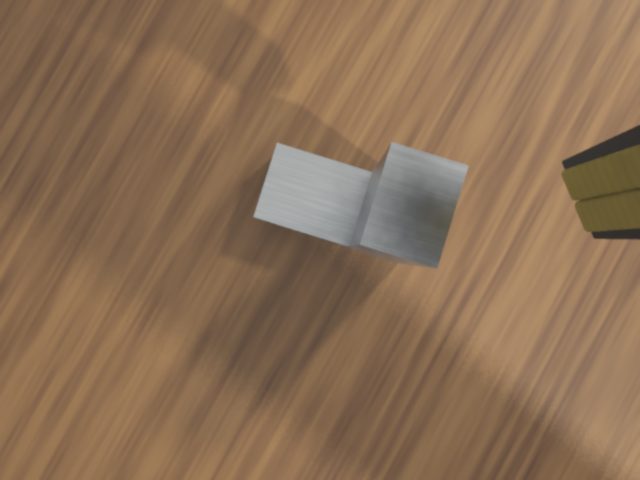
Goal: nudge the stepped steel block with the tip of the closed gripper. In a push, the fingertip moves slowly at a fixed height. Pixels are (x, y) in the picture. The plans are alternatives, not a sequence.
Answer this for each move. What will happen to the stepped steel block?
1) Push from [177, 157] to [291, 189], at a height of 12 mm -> It slides along with almost no turn.
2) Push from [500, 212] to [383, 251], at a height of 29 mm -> It slides, and turns clockwise by about 25° (seen from above).
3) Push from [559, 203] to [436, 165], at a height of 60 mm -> It slides, and turns counterclockwise by about 25° (seen from above).
